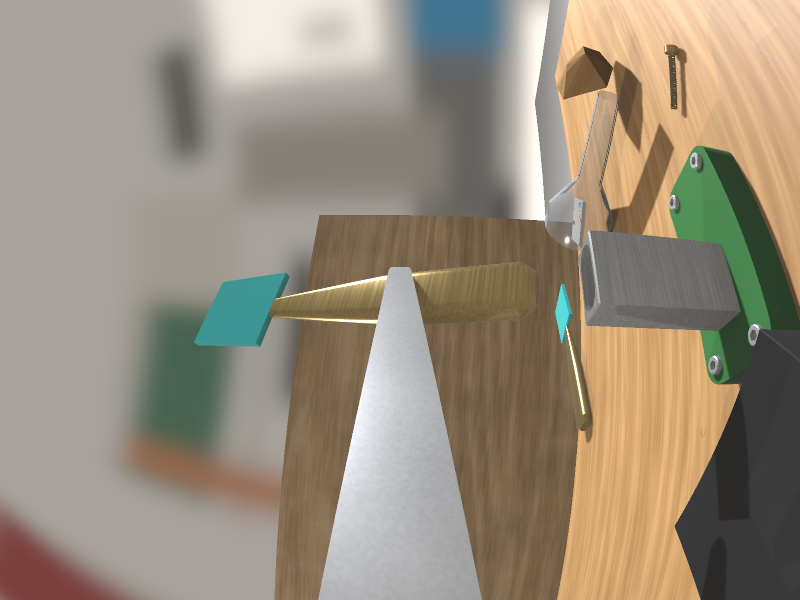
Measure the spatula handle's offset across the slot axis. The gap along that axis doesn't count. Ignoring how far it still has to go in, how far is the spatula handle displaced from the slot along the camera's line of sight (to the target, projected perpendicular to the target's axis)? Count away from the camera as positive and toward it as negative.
+4.1 mm
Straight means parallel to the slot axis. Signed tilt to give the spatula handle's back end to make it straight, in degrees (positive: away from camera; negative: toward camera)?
-18°
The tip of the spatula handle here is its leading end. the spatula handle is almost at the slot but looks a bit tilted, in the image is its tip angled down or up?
its tip is angled up.
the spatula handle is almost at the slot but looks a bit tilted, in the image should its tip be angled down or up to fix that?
its tip should be angled down.
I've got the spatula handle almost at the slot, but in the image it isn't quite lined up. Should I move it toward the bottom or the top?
top
